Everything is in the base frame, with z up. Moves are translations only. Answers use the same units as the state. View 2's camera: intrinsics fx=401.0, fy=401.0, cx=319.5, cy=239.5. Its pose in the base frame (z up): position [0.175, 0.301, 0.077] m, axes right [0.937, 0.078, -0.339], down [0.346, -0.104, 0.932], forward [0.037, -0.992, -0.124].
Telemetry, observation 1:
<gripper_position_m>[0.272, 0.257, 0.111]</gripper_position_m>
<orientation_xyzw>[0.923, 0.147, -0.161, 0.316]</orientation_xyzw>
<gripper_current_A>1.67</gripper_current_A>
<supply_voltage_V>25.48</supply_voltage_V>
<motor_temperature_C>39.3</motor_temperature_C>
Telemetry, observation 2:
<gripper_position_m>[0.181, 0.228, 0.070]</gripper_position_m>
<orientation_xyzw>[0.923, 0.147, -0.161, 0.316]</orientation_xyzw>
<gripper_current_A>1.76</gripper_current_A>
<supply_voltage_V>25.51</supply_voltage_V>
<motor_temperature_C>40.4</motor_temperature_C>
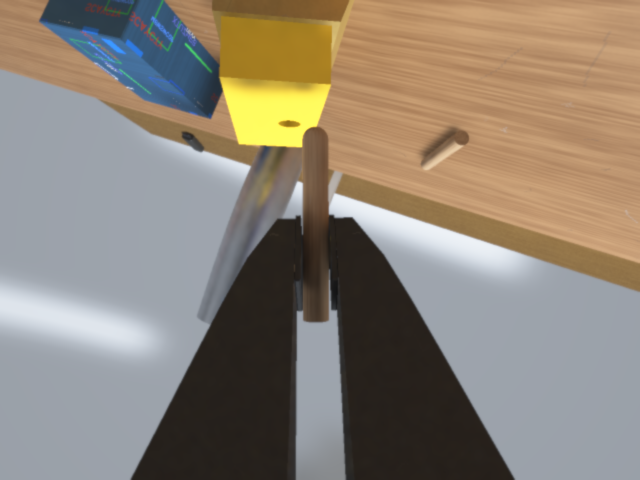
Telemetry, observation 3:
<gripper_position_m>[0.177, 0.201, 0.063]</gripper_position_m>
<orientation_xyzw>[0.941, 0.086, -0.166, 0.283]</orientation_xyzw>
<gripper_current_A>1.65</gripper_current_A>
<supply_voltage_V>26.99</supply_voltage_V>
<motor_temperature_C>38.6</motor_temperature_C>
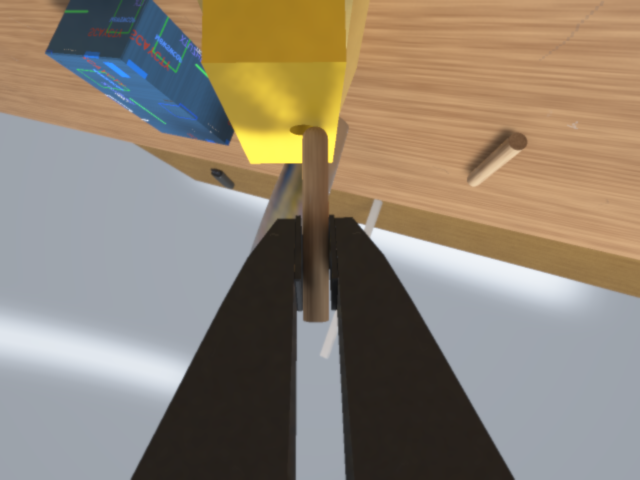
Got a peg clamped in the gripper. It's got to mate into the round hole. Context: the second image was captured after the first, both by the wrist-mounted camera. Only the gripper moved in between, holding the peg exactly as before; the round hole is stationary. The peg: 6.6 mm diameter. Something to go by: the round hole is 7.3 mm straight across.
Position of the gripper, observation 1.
[0.272, 0.257, 0.111]
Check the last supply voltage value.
26.99 V
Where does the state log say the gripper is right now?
[0.177, 0.201, 0.063]
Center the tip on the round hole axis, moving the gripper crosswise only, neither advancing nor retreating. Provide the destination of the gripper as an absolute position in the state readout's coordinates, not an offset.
[0.174, 0.196, 0.064]
